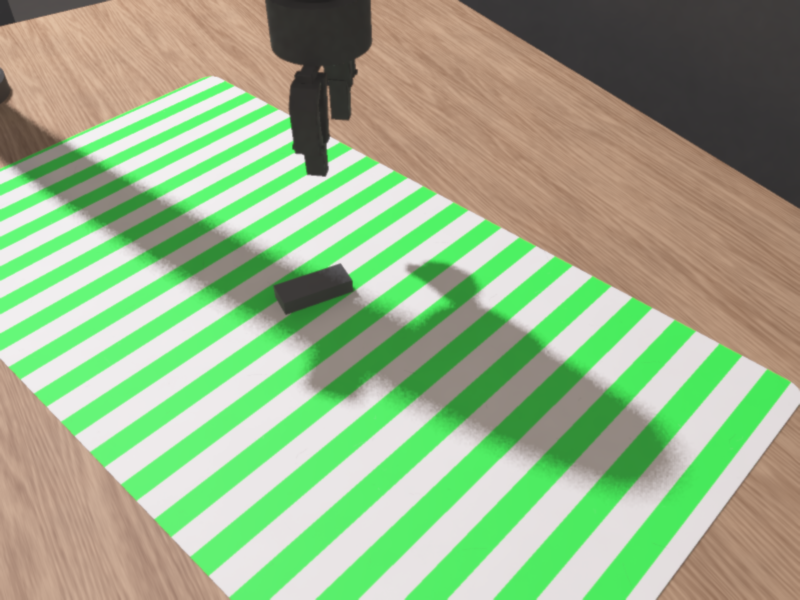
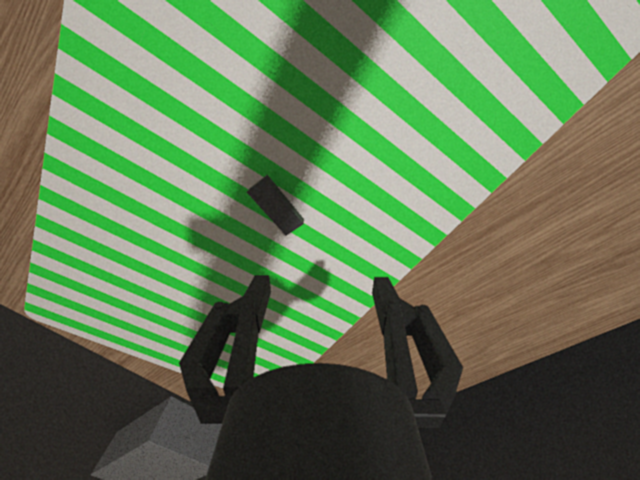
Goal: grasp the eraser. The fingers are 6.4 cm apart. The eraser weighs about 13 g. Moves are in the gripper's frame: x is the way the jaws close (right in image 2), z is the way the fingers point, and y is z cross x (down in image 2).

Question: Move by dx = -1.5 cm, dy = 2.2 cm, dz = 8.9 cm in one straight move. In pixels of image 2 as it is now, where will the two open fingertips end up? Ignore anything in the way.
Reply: [273, 242] and [339, 243]

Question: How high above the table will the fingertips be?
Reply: 2.1 cm

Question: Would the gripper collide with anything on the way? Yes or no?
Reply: No

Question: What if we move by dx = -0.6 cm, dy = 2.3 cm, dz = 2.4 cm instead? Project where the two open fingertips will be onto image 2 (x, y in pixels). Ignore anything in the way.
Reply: [270, 287] and [355, 288]

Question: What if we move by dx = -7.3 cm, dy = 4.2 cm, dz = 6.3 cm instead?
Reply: [207, 275] and [276, 276]
